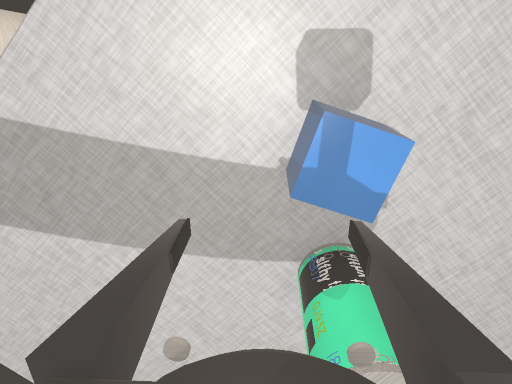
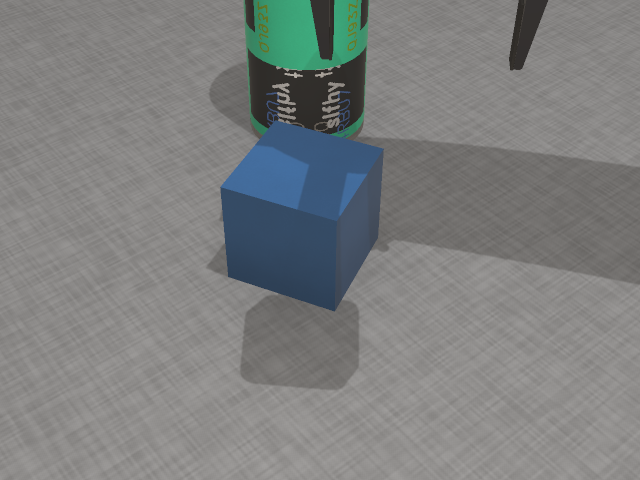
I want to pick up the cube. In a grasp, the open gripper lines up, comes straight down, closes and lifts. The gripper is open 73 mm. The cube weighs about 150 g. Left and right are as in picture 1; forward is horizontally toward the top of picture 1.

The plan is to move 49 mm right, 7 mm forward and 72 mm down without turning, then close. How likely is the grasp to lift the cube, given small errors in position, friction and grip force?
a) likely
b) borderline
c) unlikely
a

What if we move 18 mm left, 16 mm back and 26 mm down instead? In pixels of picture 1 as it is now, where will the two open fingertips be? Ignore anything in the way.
(171, 228) and (301, 229)

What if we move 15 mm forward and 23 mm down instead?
(198, 179) and (341, 180)
